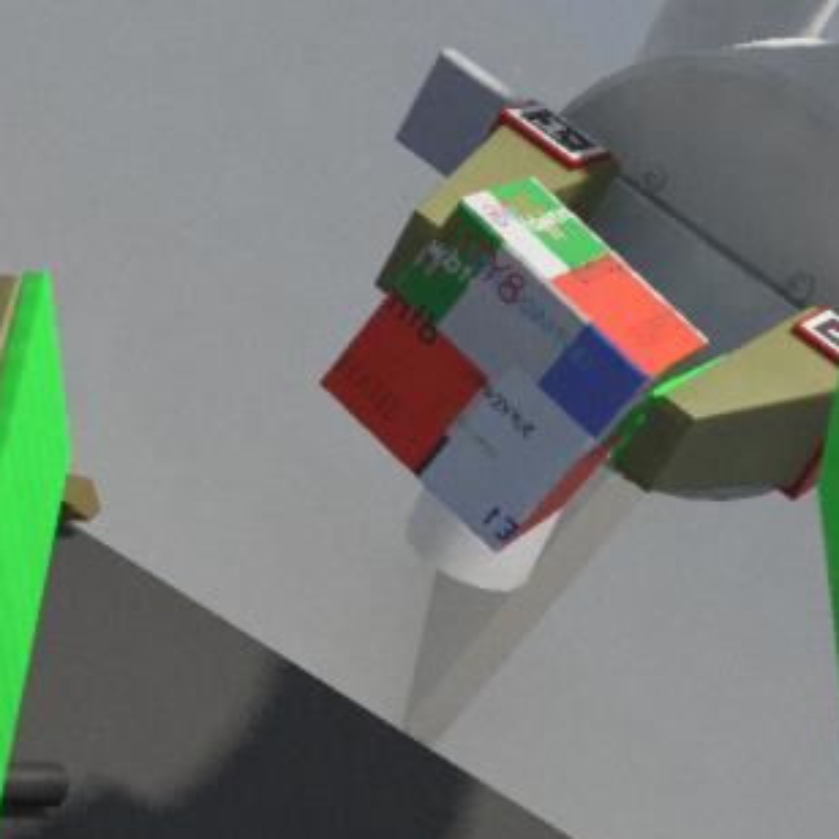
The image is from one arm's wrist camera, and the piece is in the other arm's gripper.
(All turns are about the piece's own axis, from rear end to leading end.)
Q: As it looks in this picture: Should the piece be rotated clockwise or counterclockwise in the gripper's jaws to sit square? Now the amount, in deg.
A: counterclockwise, 8 degrees

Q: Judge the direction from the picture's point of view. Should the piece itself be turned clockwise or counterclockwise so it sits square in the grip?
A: counterclockwise

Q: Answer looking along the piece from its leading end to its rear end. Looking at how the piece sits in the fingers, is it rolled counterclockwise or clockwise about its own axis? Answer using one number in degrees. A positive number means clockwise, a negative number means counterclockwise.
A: 8

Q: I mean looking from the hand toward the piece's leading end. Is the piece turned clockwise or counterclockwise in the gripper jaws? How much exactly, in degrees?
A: counterclockwise, 8 degrees

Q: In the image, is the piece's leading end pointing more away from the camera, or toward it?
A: toward
